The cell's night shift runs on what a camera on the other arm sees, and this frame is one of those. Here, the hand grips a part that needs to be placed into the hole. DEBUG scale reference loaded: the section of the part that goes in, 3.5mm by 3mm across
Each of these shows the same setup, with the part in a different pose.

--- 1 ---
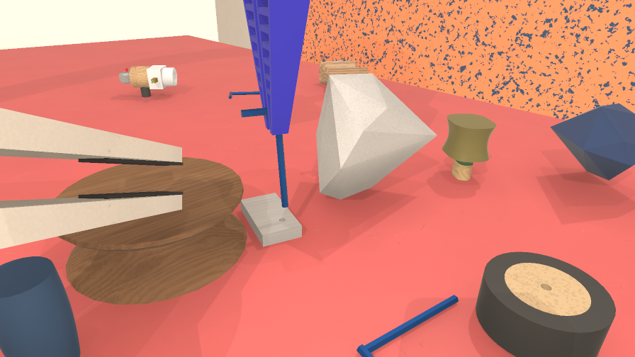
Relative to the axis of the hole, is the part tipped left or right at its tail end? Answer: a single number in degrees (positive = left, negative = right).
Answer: 3
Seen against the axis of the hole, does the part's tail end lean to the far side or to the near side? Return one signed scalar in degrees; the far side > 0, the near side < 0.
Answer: 12
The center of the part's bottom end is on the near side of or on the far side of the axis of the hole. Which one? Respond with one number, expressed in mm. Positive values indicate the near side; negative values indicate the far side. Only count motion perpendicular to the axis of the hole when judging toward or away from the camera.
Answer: -0.7
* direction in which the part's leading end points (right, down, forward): [0.06, 0.96, 0.26]

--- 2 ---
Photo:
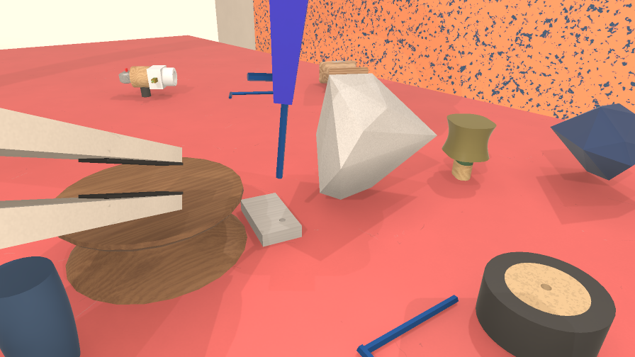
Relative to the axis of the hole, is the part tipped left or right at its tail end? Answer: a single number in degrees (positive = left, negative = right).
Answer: -5
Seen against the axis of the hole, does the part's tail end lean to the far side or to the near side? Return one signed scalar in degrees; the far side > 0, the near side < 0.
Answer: -1
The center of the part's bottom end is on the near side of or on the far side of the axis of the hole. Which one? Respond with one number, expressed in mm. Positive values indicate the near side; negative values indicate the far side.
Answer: 0.3
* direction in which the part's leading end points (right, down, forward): [-0.11, 0.89, 0.45]

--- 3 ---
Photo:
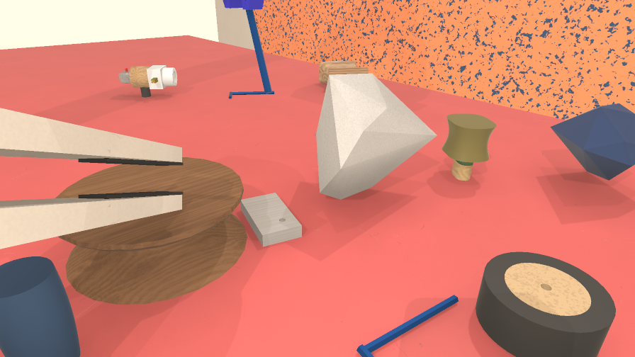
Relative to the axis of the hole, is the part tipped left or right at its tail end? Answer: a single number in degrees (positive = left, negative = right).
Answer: 11
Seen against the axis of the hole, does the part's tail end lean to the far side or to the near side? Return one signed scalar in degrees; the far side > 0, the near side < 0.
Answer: 28
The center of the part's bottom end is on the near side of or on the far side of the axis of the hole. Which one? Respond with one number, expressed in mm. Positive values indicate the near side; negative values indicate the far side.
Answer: -2.7
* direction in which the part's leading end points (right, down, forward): [0.23, 0.97, -0.02]

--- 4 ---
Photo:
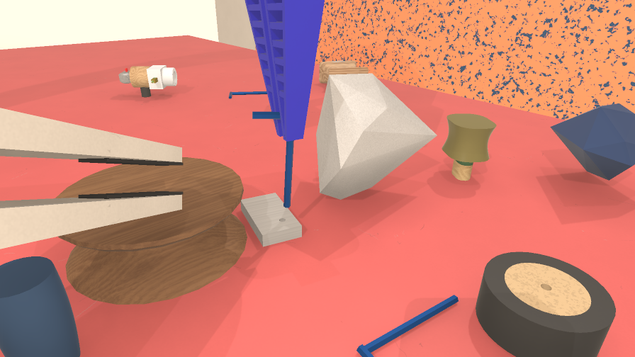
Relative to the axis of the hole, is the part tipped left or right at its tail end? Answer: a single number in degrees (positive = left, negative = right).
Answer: -3
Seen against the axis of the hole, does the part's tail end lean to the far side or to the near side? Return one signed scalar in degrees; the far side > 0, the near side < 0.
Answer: -4
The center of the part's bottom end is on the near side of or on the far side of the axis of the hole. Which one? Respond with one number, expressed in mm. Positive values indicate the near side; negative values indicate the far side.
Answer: 1.3
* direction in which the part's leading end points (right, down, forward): [-0.08, 0.86, 0.50]

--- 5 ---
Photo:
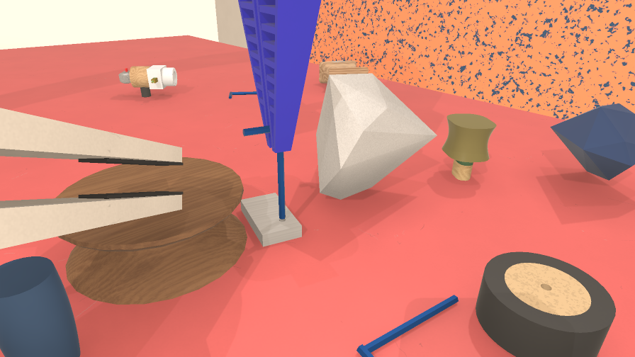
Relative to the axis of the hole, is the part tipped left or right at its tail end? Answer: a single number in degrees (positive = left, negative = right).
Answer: 0
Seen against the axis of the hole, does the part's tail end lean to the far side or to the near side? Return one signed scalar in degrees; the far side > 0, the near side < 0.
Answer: 0
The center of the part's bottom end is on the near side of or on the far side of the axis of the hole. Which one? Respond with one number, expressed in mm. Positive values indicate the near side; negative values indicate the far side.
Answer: 0.0
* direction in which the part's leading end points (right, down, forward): [-0.01, 0.90, 0.44]

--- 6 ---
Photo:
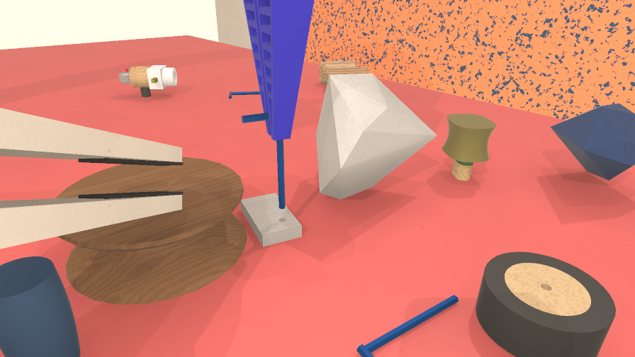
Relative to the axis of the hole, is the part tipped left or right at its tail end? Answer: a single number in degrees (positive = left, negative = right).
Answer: 0
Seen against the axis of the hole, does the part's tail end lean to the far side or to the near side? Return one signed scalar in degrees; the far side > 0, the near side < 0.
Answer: 0
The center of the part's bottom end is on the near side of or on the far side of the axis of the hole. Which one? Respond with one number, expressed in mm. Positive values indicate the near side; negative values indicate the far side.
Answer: 0.0
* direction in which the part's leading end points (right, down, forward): [-0.01, 0.90, 0.44]

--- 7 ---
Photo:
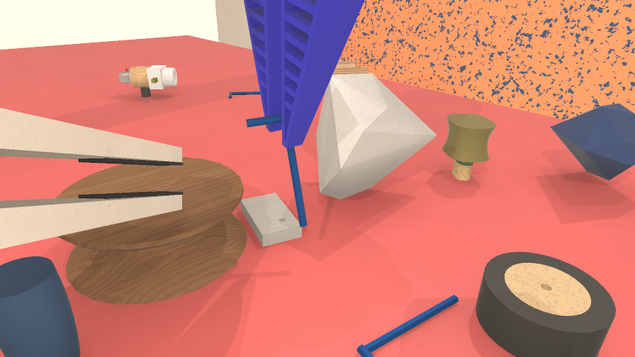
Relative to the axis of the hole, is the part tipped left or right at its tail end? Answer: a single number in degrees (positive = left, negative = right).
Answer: 9
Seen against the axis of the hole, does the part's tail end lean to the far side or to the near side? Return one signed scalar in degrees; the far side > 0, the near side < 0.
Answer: 22
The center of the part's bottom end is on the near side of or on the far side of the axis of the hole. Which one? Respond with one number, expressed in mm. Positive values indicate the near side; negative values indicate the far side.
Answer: 25.5
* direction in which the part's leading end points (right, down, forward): [0.16, 0.98, 0.08]

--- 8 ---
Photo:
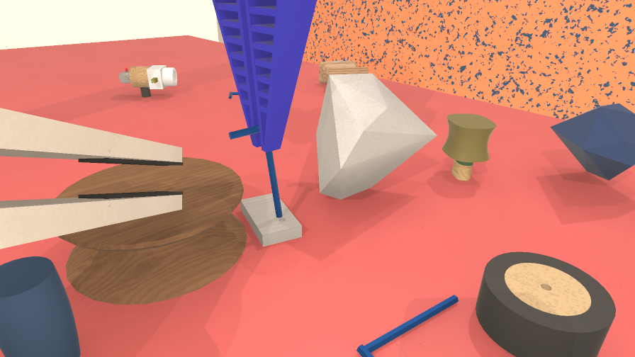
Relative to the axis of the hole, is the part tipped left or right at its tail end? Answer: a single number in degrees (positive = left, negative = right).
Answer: 6
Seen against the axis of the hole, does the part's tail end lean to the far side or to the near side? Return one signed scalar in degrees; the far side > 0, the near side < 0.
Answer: 1
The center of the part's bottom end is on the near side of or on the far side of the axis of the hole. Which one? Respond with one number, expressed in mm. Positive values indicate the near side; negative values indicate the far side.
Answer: -2.3
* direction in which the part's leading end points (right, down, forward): [0.10, 0.90, 0.43]
